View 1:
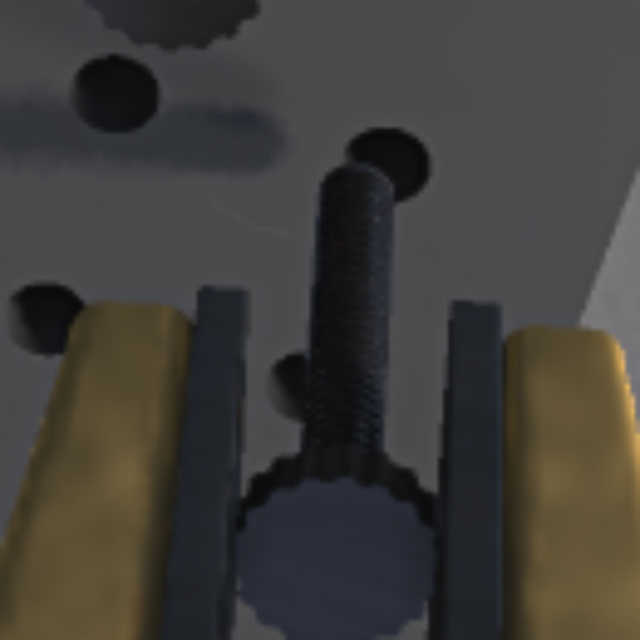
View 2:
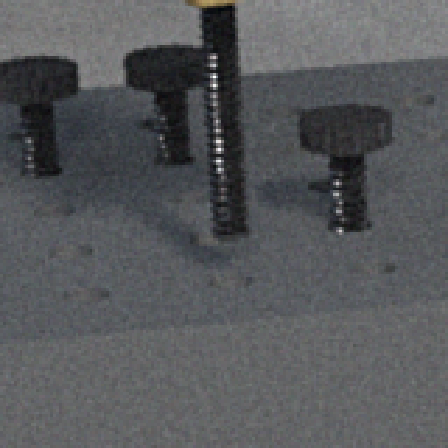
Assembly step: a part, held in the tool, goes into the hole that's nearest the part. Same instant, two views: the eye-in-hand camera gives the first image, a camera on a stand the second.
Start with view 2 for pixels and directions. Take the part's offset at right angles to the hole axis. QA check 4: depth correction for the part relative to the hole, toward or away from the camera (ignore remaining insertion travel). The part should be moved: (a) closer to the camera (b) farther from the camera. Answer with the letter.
a
